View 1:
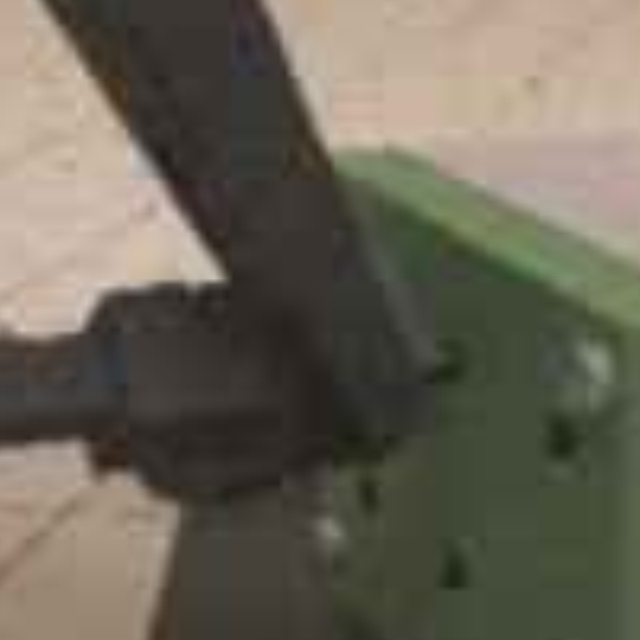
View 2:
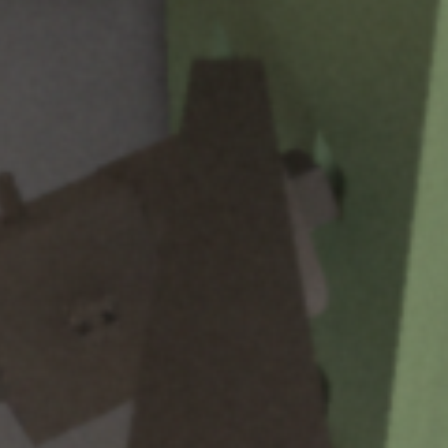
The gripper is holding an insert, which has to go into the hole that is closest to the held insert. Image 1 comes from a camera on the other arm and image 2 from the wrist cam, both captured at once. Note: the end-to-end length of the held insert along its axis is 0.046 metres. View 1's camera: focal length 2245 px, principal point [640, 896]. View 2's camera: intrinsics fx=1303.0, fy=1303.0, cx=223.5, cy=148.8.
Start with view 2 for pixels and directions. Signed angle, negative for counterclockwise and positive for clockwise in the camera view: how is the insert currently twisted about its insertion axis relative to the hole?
-32°
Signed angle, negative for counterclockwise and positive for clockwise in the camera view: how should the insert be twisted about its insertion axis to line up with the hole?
32°
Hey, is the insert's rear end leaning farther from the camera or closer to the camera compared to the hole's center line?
Farther
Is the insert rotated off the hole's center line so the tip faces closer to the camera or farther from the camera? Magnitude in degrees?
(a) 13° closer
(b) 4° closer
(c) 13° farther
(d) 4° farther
b
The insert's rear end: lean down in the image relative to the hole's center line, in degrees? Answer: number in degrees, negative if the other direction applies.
+5
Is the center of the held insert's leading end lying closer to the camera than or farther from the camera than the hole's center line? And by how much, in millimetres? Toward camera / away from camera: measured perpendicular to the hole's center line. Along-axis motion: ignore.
Closer, 1.6 mm
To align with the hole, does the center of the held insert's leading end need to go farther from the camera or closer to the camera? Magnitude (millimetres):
Farther, 1.6 mm
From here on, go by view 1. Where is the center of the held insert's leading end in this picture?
[432, 355]
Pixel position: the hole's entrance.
[452, 369]
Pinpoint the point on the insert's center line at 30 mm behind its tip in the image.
[114, 385]
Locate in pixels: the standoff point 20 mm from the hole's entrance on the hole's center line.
[239, 386]
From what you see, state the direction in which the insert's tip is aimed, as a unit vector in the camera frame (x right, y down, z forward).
[0.87, -0.19, 0.46]
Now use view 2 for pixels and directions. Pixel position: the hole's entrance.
[329, 183]
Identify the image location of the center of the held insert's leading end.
[321, 187]
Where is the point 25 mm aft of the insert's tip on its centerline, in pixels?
[59, 306]
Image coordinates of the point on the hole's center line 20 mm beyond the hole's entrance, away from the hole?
[122, 255]
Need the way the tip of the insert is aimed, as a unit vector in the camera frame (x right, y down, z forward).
[0.88, -0.38, 0.28]
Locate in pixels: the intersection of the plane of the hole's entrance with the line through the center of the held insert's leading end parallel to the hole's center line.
[336, 182]
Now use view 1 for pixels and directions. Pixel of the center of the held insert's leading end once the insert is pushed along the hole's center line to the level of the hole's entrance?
[448, 354]
